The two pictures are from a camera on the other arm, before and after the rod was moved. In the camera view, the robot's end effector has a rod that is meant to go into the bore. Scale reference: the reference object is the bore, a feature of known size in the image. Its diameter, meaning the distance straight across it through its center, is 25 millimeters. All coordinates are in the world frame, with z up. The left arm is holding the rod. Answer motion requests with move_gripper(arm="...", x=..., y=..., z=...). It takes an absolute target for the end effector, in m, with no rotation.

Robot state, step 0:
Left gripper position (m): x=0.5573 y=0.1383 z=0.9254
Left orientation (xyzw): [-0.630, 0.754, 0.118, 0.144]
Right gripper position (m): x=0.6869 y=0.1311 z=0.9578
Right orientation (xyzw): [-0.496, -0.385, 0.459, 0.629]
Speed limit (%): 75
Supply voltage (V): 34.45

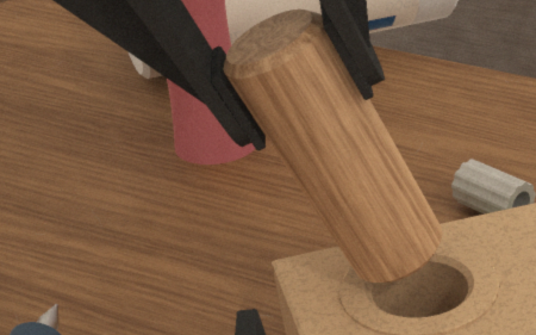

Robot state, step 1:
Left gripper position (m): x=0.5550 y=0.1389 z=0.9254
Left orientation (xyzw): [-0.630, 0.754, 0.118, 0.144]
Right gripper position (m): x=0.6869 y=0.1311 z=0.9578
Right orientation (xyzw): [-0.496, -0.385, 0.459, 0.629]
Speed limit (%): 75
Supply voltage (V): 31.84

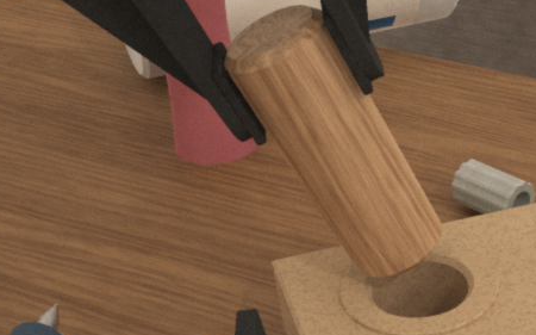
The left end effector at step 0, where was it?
x=0.5573 y=0.1383 z=0.9254

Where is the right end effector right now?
x=0.6869 y=0.1311 z=0.9578

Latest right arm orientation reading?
[-0.496, -0.385, 0.459, 0.629]
